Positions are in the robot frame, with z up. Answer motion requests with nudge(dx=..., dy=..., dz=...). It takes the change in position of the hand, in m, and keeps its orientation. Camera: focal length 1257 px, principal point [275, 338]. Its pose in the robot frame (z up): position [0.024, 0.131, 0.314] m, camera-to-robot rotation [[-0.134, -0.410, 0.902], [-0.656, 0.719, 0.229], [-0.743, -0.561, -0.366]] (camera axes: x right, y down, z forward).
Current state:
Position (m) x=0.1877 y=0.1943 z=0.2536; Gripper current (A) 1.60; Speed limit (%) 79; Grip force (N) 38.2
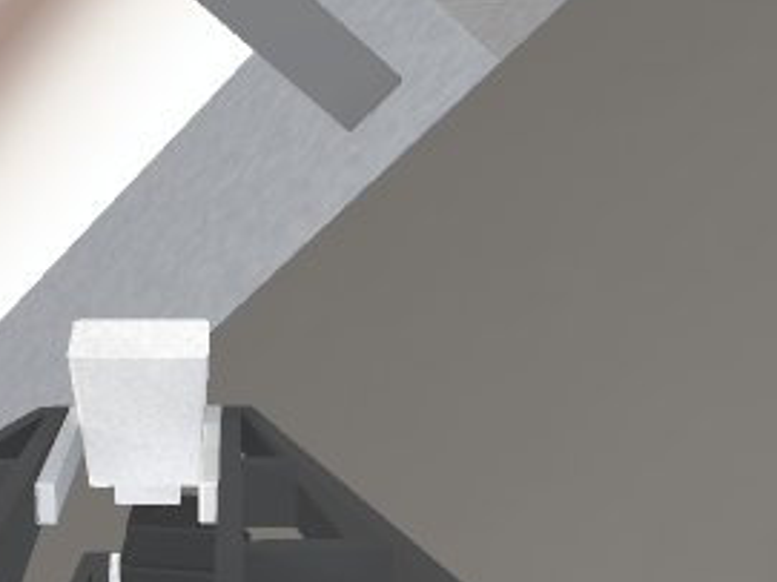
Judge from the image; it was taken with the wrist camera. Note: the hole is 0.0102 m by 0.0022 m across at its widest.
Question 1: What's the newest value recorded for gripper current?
1.60 A

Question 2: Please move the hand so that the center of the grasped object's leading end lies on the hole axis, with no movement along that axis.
nudge(dx=-0.0013, dy=-0.0033, dz=-0.0040)
